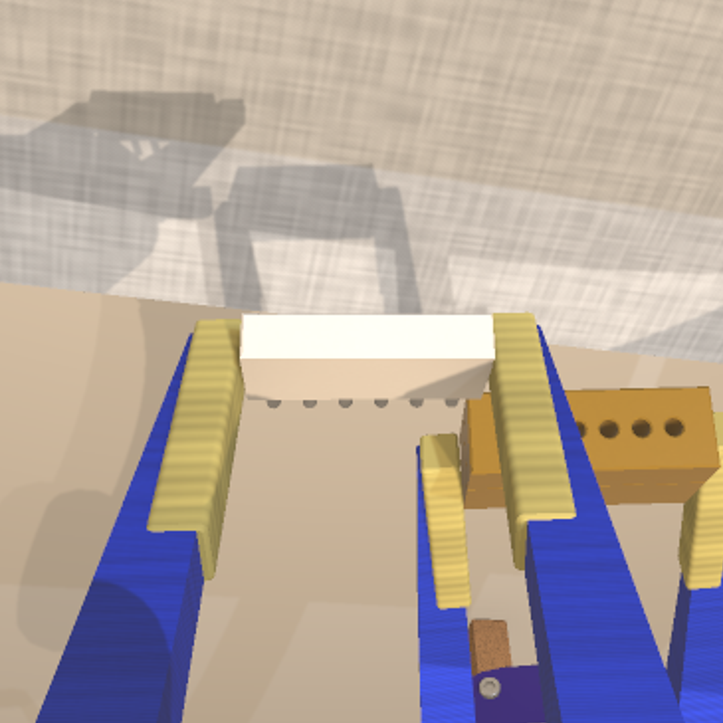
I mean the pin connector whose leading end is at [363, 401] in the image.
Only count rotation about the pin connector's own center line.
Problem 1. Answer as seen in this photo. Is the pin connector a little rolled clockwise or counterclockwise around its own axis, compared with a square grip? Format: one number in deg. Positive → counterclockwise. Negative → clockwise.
0
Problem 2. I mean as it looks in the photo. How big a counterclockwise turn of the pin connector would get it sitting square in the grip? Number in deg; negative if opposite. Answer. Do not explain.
0
